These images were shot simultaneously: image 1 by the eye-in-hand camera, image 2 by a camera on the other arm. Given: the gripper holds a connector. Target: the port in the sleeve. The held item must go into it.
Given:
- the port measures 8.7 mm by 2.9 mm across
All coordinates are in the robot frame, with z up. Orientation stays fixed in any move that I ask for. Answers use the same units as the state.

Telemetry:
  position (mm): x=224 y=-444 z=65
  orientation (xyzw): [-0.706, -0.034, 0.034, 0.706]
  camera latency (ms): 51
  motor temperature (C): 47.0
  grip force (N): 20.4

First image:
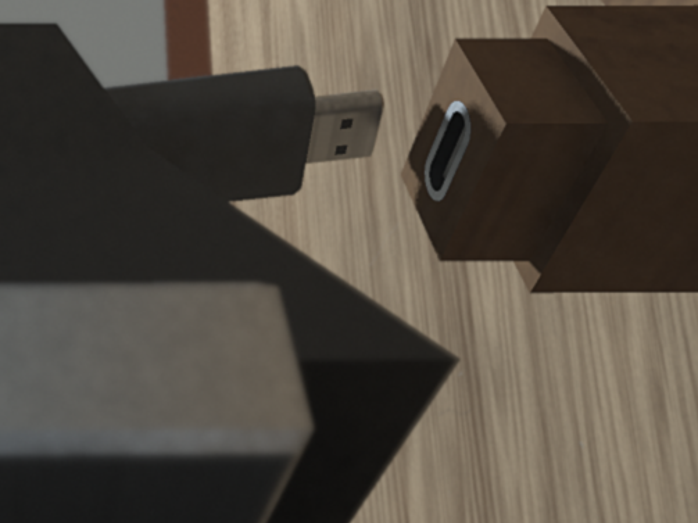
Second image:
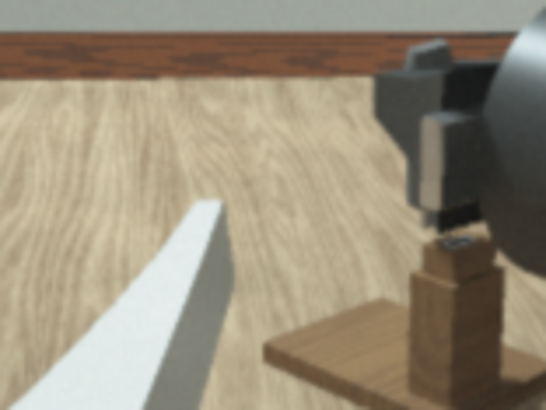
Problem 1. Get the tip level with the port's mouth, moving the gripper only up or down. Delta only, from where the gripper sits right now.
x=0 y=0 z=-4
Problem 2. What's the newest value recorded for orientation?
[-0.706, -0.034, 0.034, 0.706]
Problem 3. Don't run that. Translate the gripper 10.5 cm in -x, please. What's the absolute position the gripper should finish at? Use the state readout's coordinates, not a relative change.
x=119 y=-444 z=65
